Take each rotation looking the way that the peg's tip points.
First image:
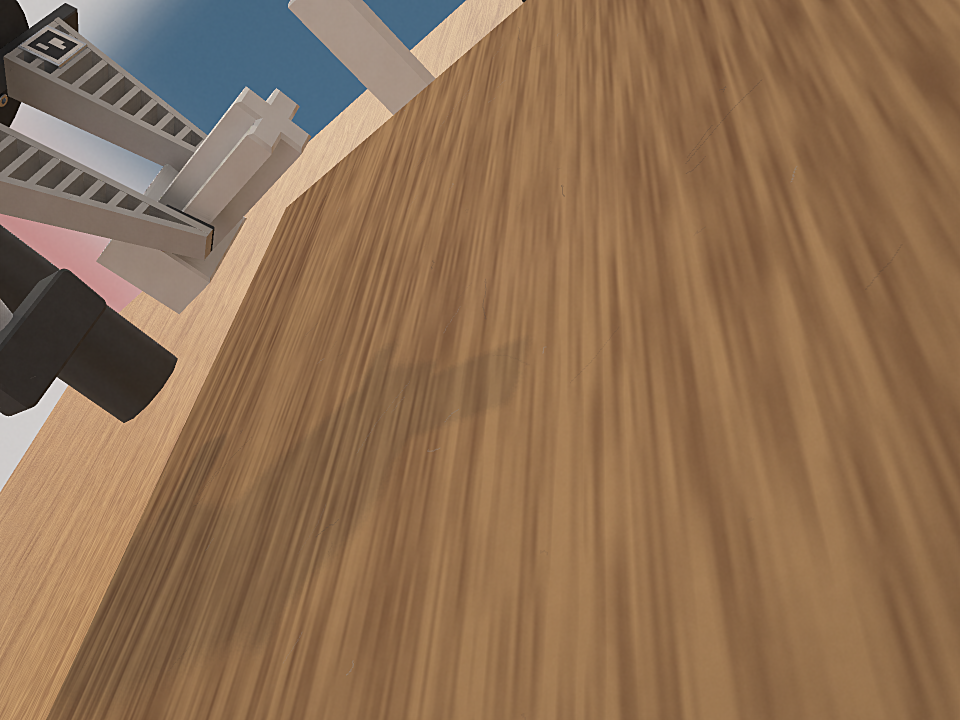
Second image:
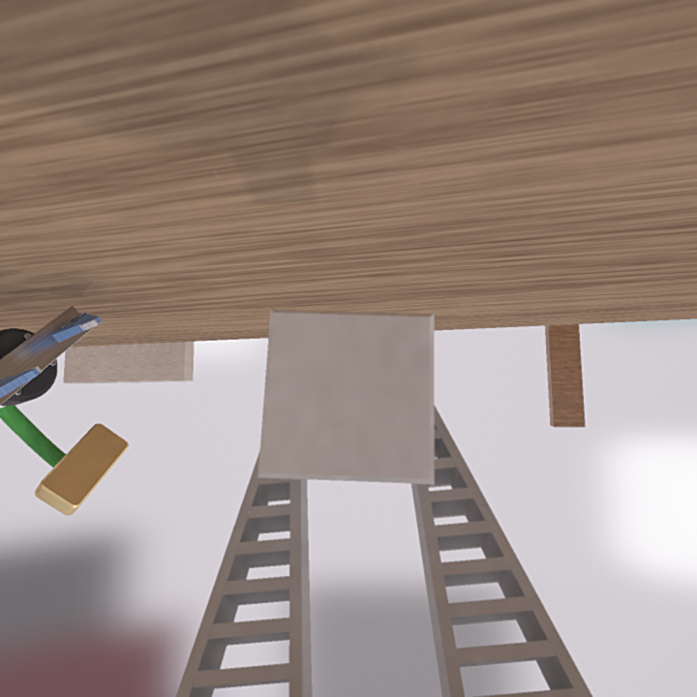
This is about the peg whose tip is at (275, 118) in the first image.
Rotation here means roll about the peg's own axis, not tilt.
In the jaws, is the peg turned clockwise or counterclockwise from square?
clockwise

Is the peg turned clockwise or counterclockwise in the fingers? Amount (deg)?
clockwise, 7°
